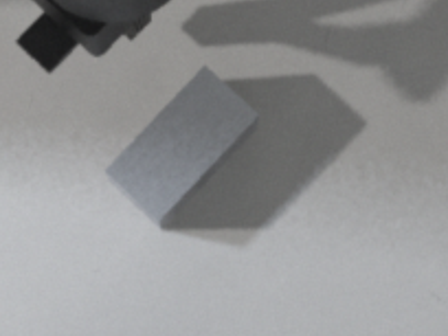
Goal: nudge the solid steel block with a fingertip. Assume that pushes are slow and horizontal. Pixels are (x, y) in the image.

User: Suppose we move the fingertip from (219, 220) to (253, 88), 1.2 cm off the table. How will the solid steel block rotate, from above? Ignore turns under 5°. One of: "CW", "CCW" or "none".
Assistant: CCW
